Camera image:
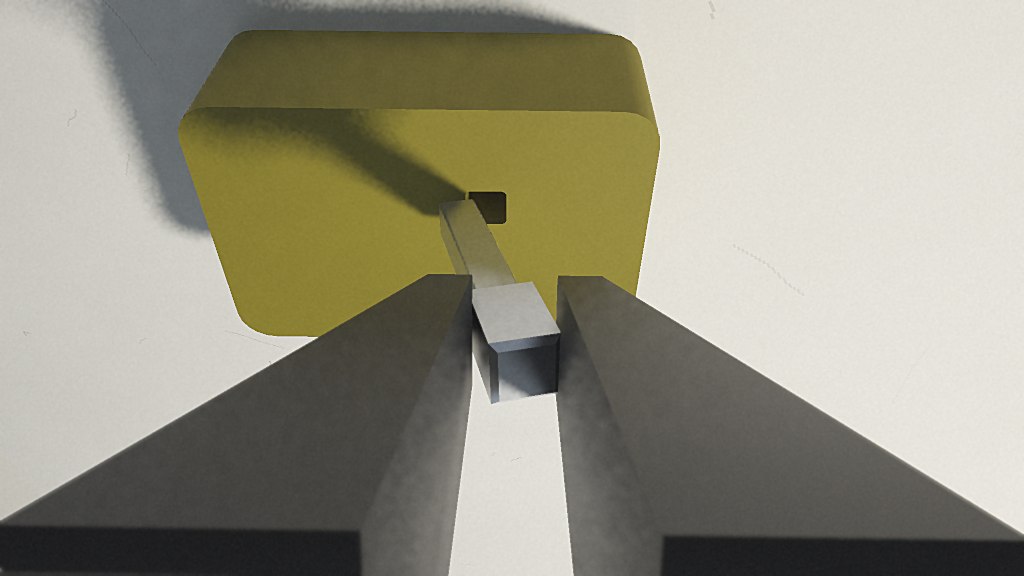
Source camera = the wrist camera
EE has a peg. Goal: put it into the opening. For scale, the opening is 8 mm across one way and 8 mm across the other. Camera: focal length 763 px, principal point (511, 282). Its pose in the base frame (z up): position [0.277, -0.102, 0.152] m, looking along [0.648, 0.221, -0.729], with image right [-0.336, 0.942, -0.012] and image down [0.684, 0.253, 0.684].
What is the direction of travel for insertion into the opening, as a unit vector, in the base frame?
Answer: [0.00, 0.00, -1.00]
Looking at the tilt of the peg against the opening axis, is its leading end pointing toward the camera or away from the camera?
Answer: away
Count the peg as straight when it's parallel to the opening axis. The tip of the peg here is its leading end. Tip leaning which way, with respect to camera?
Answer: Away from the camera.
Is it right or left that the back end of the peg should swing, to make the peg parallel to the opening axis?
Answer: left
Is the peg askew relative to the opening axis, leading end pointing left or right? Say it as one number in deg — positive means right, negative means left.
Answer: -13
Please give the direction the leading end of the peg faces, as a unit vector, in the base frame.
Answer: [0.32, -0.14, -0.94]
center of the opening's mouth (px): (486, 207)
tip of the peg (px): (457, 217)
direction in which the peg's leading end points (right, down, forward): [-0.23, -0.46, 0.86]
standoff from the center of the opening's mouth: 3 mm
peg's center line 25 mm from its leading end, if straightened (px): (448, 308)
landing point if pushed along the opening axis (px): (458, 207)
